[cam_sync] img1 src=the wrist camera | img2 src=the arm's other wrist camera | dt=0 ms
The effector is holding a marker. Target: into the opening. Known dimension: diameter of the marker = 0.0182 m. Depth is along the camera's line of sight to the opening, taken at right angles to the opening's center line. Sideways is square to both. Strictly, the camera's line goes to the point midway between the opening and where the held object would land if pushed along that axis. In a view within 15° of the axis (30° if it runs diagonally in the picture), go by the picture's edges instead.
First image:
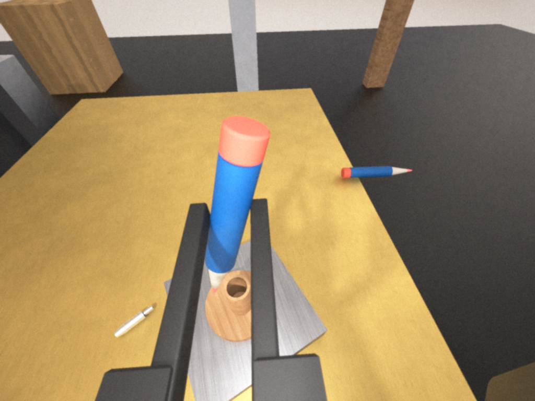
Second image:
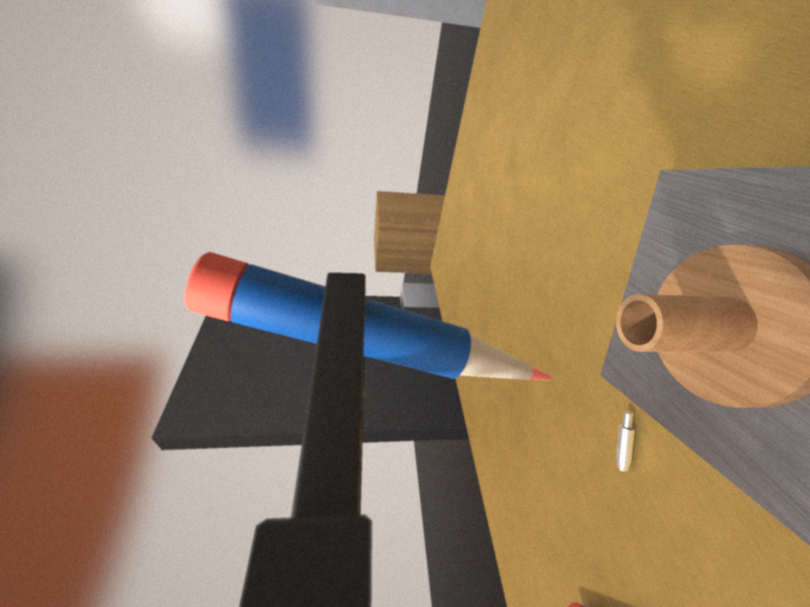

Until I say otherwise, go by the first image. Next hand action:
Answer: Swing the marker's rear end 16 degrees to the left, pivoting on its leading end. Move the marker 17.5 mm to the right and 13.6 mm away from the viewer. Then push it straight in.
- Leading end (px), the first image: (214, 292)
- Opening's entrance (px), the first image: (236, 287)
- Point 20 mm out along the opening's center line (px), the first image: (234, 277)
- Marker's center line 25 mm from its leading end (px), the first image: (217, 272)
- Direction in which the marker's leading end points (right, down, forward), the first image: [-0.24, 0.74, 0.63]
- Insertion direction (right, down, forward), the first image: [0.01, 0.67, 0.74]
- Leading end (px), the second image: (550, 378)
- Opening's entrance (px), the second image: (637, 322)
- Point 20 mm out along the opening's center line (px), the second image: (593, 322)
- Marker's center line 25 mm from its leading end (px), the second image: (493, 362)
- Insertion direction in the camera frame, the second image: [0.99, 0.02, 0.14]
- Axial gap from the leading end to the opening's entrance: 41.9 mm
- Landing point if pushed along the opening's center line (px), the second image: (647, 377)
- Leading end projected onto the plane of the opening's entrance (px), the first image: (223, 310)
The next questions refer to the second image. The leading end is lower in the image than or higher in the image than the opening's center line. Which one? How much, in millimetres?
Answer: 22.0 mm lower
